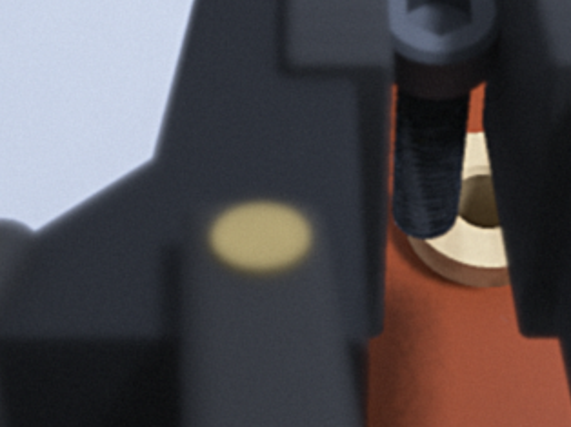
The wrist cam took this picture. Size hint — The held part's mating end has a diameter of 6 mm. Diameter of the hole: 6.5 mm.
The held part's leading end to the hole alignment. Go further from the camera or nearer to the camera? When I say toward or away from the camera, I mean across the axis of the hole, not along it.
Further
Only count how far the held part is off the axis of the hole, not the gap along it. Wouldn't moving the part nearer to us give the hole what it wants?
No
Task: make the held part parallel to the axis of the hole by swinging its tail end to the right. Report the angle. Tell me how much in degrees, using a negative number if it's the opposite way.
1
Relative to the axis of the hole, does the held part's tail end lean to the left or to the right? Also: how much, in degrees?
Left, 1 deg
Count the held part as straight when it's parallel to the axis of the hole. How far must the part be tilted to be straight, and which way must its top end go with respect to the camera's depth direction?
2 degrees, top end away from the camera
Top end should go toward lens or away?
away
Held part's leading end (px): (424, 212)
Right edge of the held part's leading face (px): (457, 217)
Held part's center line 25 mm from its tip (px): (437, 33)
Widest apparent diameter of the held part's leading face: 67 px
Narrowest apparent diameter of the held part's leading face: 56 px
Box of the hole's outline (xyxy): [453, 170, 518, 225]
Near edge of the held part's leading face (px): (420, 240)
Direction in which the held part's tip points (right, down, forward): [0.03, 0.62, 0.79]
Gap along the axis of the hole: 11.2 mm
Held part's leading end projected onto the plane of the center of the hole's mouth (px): (417, 278)
